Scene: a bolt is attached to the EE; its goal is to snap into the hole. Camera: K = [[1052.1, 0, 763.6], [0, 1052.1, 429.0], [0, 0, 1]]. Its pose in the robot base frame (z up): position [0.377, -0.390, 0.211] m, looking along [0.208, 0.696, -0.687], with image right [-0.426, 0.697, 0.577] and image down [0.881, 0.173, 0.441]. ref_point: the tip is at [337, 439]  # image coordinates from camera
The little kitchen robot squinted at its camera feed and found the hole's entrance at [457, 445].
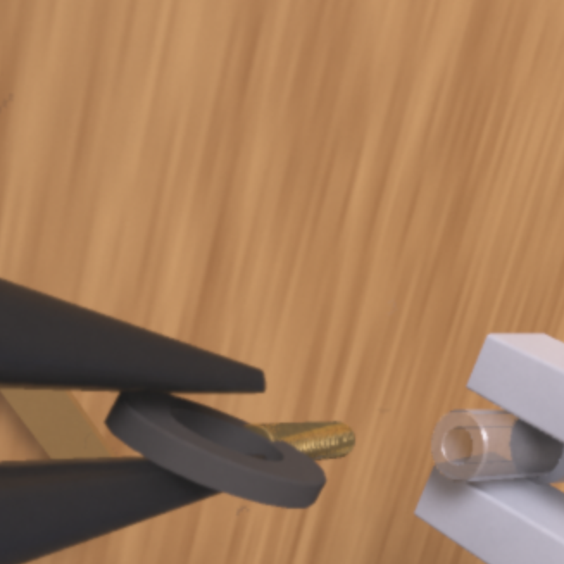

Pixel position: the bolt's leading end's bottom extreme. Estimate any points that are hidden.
[338, 457]
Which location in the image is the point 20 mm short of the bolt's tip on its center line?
[275, 444]
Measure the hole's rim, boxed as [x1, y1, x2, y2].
[442, 427, 471, 464]
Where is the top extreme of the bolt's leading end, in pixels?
[337, 421]
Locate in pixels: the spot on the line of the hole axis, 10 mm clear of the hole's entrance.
[409, 447]
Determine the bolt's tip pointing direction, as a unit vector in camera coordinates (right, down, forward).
[-0.05, -0.02, 1.00]
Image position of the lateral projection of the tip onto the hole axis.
[342, 449]
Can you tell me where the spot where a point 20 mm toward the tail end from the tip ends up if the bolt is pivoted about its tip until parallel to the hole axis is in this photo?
[202, 442]
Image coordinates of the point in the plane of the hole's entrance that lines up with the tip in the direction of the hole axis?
[452, 437]
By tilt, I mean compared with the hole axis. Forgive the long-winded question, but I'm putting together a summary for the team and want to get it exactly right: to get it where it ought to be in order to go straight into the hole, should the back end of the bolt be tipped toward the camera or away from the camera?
Away
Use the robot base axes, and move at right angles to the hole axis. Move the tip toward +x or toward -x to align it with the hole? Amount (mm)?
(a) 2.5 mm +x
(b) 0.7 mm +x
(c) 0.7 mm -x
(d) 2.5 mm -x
b
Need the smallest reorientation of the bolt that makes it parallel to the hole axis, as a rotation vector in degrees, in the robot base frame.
[25, 5, 12]
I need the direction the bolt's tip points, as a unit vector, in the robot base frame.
[0.21, 0.66, -0.72]
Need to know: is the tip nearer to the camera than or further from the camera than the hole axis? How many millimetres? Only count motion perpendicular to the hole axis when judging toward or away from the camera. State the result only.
0.8 mm further
